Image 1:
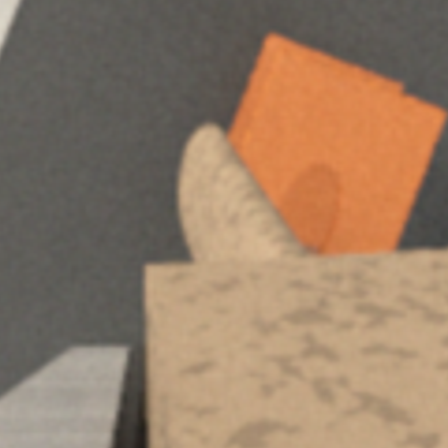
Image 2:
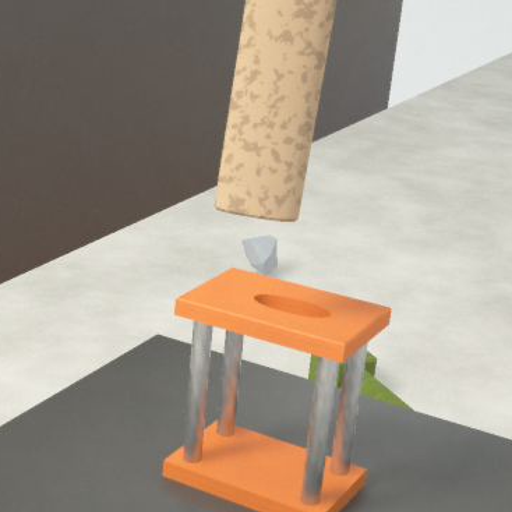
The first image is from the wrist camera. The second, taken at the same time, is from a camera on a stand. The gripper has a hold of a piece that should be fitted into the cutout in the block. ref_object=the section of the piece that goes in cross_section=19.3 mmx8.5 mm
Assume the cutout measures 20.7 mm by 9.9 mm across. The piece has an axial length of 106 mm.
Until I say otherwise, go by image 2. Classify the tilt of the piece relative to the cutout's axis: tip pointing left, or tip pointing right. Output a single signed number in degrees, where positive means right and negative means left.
-4
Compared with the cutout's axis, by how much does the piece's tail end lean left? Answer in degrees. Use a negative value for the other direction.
-4
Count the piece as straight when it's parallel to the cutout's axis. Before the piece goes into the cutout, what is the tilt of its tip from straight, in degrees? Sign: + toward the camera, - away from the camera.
+8°
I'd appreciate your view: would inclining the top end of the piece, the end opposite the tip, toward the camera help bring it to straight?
Yes
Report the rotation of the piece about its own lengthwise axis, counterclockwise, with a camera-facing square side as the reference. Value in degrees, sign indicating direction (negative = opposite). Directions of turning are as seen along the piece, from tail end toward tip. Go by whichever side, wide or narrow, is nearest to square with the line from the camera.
-3
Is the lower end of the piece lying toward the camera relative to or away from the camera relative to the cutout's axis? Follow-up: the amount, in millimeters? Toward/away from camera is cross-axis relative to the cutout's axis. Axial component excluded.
toward, 15 mm
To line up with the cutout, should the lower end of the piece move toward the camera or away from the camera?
away
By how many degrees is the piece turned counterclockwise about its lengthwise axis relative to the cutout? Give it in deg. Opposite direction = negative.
22
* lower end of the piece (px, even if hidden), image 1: [208, 192]
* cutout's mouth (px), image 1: [304, 222]
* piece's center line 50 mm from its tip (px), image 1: [271, 317]
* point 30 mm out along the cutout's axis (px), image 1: [320, 269]
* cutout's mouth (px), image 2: [291, 305]
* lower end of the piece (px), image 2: [255, 215]
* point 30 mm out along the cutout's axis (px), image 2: [305, 188]
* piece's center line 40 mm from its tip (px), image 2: [285, 35]
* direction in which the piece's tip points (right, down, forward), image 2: [-0.13, 0.95, 0.28]
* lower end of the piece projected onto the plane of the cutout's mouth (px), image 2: [244, 323]
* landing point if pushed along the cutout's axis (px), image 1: [211, 161]
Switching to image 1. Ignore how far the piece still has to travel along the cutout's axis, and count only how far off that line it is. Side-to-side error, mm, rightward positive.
-15 mm
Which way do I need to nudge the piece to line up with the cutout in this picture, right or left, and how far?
Right, 15 mm
